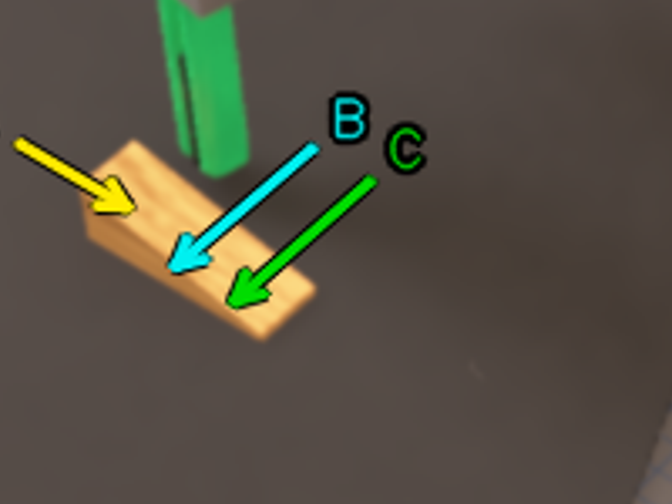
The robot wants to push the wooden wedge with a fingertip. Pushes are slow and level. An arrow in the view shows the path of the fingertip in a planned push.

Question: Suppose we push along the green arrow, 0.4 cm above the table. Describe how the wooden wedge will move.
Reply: It slides, and turns clockwise by about 35° (seen from above).
